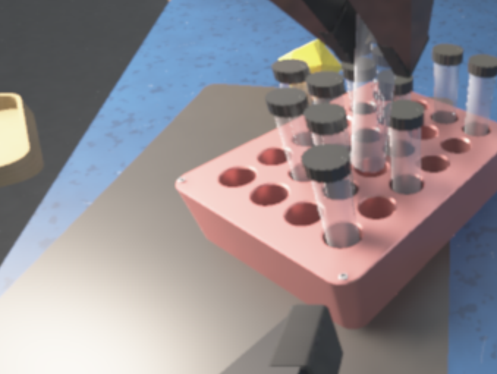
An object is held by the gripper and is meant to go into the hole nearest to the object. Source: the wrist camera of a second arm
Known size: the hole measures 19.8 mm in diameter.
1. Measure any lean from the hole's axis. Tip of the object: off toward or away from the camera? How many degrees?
Away, 3°

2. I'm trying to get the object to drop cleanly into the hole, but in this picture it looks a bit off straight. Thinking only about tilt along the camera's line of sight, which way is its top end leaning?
Toward the camera

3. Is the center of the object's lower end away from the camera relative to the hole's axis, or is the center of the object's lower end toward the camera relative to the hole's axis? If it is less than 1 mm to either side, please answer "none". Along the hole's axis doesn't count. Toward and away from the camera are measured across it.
Away

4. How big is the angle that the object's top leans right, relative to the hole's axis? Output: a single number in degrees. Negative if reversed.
10

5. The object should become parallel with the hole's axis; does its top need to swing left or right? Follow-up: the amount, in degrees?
Left, 10 degrees

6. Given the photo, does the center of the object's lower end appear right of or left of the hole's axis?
Left

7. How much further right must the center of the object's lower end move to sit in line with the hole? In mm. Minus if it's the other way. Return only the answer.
2

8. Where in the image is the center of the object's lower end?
(367, 163)

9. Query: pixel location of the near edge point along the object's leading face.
(368, 172)

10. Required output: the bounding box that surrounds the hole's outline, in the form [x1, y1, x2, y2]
[358, 195, 395, 218]

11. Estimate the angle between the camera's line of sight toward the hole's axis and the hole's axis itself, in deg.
51 degrees

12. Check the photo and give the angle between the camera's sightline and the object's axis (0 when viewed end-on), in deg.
55 degrees

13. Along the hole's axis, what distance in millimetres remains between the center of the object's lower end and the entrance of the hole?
25 mm

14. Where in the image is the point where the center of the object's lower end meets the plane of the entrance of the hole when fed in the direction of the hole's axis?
(372, 204)

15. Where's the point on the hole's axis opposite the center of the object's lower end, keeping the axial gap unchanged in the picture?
(372, 166)
